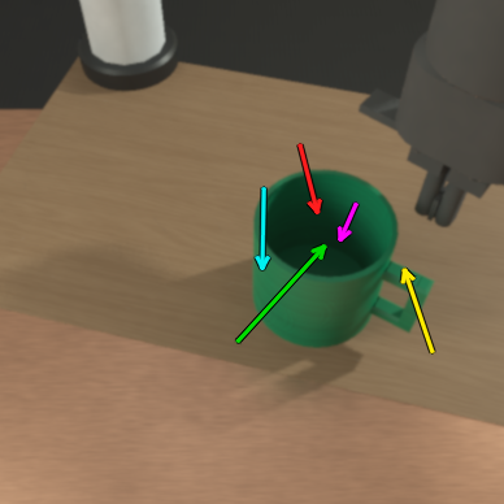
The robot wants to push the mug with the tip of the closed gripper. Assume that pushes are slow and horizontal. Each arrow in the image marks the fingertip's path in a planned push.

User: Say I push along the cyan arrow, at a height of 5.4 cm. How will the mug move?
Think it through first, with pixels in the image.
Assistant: The push goes from [263, 188] to [262, 267].
In the image, it goes mostly down.
The center of mass is at [326, 270]. Projected to the push's height, it's at [329, 251].
The push's line passes left of the center of mass.
Pushing down, left of the center of mass, turns it counterclockwise.
Answer: It slides, and turns counterclockwise by about 45° (seen from above).
